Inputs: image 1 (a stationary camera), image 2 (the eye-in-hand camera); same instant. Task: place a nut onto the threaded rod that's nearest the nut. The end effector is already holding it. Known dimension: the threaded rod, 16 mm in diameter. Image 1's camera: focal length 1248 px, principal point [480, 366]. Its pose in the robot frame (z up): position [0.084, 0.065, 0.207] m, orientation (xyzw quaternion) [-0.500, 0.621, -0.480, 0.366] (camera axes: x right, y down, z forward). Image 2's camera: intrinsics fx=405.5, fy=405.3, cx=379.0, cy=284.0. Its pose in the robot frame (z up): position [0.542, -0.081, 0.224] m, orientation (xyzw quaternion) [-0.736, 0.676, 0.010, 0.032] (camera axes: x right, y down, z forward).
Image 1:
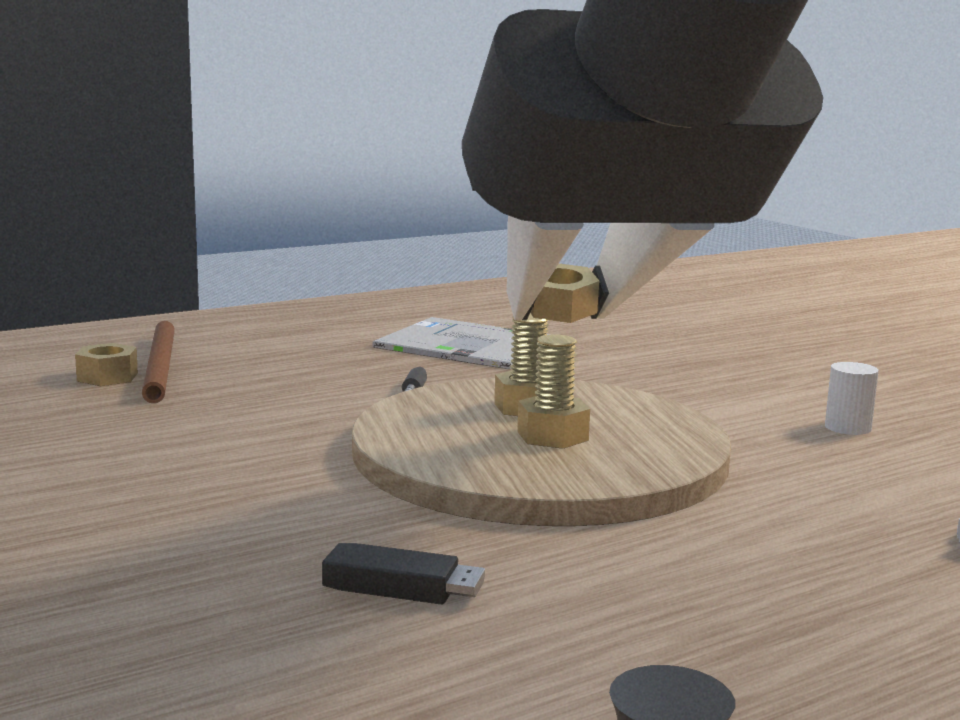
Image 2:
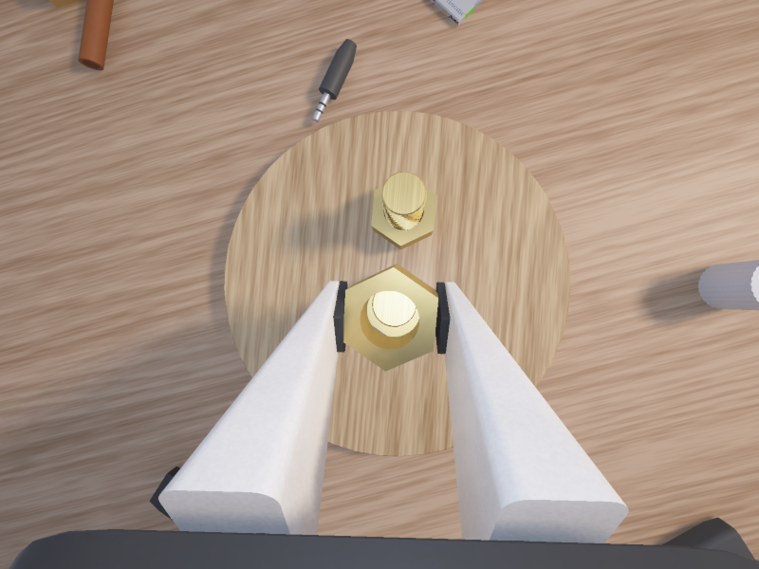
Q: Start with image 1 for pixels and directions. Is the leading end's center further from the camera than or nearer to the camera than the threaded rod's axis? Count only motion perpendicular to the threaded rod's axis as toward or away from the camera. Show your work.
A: Leading end at [559, 308], threaded rod at [556, 339]
Gap along the axis ≈ 12.7 mm
Pushed straight on, it lands at [558, 340]
Its miss has a component of 1.0 px nearer to the camera
Scale that way ≈ 0.63 px/mm
Offset = 1.0 / 0.63 = 1.6 mm
=> nearer

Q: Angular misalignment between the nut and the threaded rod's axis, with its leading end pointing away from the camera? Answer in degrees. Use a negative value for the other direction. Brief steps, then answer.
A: If it were straight, the nut would be seen about 77° from end-on
It's seen about 67° from end-on
Its rear end leans 77 - 67 = 10° nearer to the camera, so its leading end points further from the camera
=> 10
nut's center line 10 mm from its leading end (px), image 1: [561, 284]
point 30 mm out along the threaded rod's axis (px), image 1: [560, 264]
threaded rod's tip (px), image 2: [394, 304]
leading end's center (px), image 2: [393, 310]
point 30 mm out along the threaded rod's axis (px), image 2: [392, 306]
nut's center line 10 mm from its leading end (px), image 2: [390, 317]
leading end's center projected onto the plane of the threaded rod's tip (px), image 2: [394, 309]
